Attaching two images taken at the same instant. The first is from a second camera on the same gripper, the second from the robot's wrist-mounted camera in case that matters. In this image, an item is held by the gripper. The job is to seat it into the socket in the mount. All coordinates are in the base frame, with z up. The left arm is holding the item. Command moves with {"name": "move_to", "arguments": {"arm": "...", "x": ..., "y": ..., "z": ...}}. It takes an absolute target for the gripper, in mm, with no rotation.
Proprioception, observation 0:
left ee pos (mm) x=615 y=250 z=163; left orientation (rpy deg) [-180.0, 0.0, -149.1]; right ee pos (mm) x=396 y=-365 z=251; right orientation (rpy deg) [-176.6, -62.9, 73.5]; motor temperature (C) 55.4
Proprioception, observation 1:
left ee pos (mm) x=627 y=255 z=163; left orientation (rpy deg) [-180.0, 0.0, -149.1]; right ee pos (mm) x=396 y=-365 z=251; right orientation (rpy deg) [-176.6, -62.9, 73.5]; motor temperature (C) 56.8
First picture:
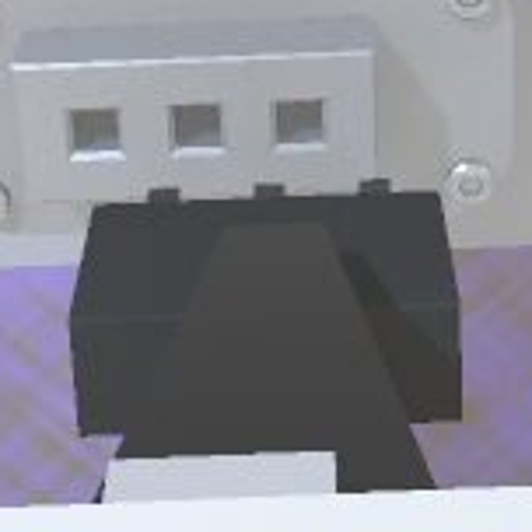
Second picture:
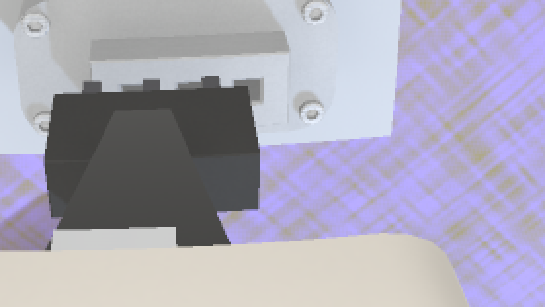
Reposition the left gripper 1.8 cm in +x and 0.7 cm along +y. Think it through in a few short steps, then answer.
Now at x=627 y=255 z=163
Move by x=18 y=7 z=0
x: 627 + 18 = 645
y: 255 + 7 = 262
z: 163 + 0 = 163
=> {"name": "move_to", "arguments": {"arm": "left", "x": 645, "y": 262, "z": 163}}
